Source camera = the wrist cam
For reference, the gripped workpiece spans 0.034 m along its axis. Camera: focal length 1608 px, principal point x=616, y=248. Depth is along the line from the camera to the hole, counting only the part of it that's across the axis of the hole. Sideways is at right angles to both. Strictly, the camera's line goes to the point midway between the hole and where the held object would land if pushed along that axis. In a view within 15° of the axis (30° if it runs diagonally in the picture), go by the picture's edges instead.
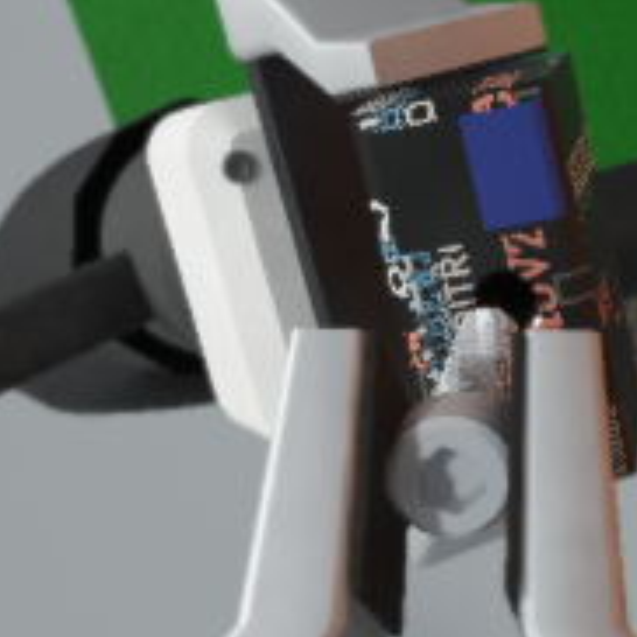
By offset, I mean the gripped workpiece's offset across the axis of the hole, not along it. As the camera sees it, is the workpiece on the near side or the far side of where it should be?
the near side
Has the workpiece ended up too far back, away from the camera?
No
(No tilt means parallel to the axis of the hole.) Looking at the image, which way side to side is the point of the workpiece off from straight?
Left
